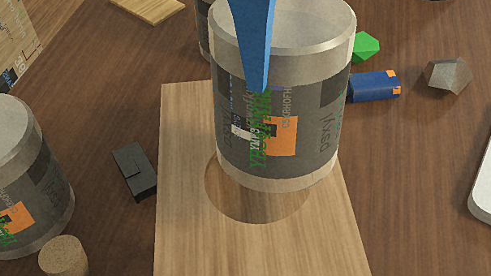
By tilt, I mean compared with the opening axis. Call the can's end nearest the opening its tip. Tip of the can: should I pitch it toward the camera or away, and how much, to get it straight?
Away, 7°
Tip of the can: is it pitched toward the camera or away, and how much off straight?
Toward, 7°
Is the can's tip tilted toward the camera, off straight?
Yes.
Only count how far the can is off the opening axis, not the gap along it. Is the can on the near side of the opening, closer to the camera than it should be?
Yes
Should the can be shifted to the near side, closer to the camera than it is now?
No
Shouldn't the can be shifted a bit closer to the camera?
No
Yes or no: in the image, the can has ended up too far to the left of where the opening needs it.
No
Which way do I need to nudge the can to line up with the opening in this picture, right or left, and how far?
Left, 9.3 mm
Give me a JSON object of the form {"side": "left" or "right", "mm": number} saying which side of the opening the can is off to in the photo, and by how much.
{"side": "right", "mm": 9.3}
